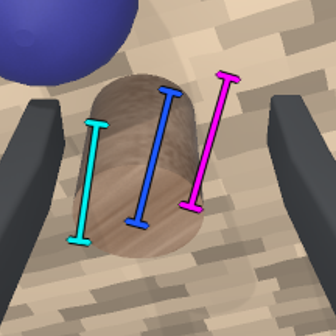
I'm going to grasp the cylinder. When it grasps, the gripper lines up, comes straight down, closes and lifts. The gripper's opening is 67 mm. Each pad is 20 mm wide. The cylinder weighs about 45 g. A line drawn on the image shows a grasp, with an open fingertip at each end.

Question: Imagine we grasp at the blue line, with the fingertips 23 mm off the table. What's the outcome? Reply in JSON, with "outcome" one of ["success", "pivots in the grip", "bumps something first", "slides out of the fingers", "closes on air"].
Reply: {"outcome": "success"}
